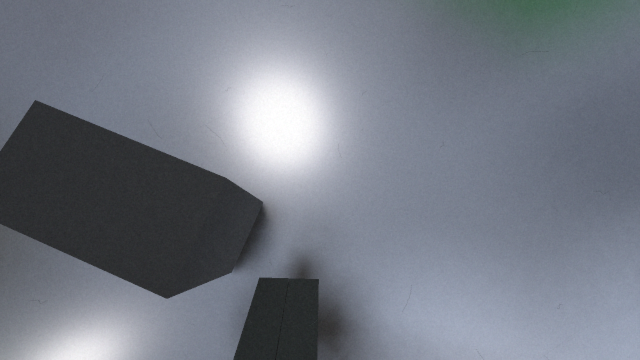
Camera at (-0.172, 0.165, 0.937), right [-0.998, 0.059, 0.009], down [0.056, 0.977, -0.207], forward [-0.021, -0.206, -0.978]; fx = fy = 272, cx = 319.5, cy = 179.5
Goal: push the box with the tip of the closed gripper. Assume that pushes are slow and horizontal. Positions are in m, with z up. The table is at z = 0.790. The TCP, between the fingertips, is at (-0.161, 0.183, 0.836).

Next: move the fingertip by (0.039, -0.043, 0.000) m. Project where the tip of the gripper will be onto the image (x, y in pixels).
(181, 179)

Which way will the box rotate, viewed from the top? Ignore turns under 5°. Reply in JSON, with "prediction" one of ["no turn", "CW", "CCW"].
{"prediction": "CCW"}
